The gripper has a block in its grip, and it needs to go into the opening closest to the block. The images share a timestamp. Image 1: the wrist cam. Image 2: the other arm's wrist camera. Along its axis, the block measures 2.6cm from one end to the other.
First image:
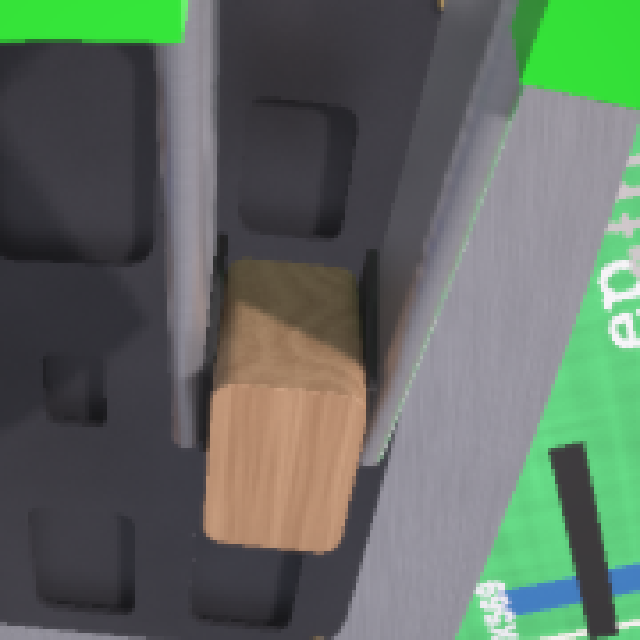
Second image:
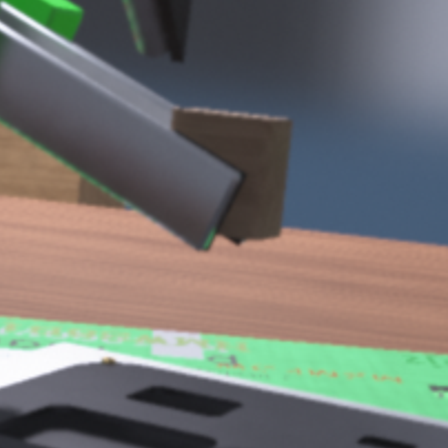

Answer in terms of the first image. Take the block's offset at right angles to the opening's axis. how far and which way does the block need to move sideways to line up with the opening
1 mm right
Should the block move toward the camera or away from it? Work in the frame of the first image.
toward
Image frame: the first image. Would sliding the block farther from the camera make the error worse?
Yes
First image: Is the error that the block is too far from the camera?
Yes
